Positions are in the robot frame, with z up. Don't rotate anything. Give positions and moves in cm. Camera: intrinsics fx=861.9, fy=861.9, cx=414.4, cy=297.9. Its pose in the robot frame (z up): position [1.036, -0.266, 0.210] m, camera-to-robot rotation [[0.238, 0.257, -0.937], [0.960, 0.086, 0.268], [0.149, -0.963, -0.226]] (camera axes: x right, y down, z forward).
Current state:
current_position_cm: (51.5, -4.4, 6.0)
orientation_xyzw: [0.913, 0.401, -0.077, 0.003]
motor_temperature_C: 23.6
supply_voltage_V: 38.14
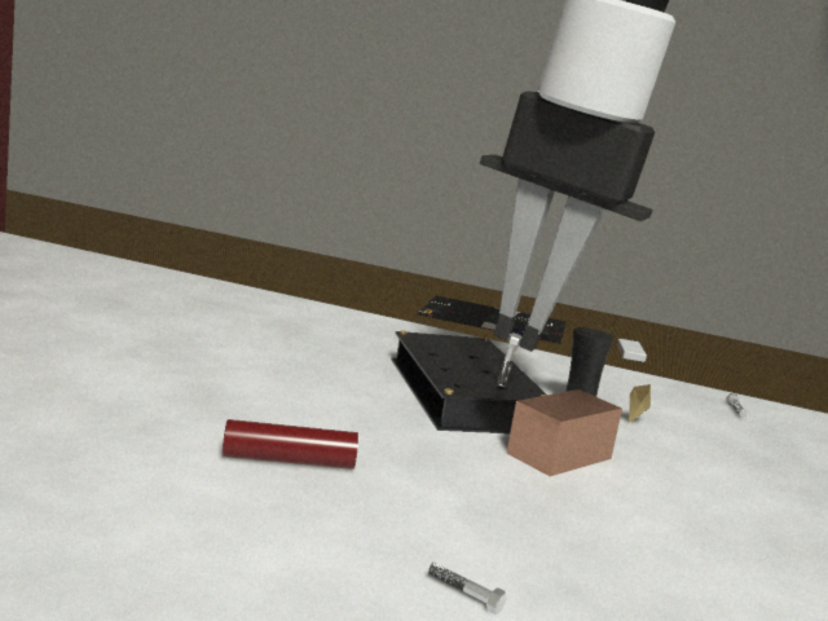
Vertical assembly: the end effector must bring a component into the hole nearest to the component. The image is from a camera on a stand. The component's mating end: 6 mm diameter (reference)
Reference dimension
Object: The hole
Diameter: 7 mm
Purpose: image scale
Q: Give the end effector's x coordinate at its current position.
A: 51.5 cm
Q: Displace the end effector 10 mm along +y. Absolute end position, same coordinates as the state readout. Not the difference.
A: (51.5, -3.4, 6.0)
